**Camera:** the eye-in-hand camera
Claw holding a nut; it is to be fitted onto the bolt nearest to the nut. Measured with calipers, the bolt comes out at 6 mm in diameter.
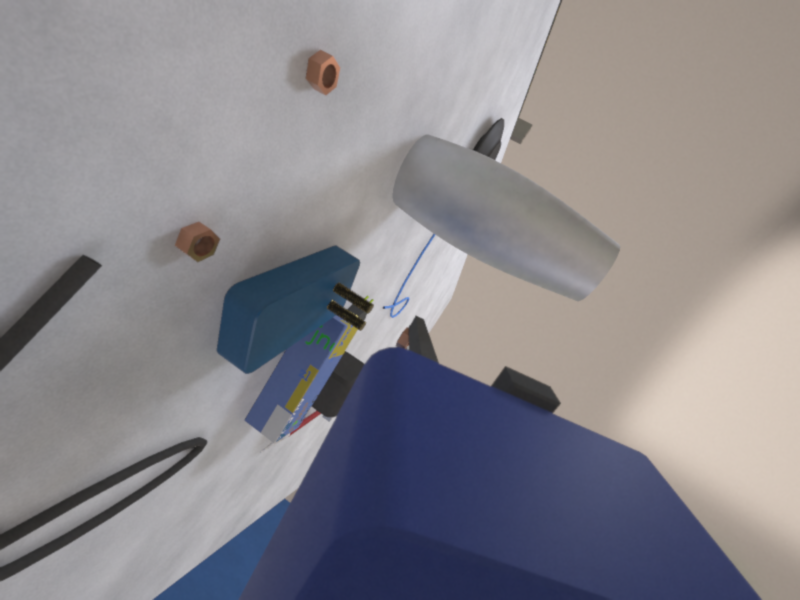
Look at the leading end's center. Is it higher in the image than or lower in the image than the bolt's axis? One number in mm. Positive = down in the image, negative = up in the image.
3
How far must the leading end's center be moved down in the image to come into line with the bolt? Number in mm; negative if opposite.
-3
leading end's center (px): (400,336)
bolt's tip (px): (370,309)
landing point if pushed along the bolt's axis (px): (367,314)
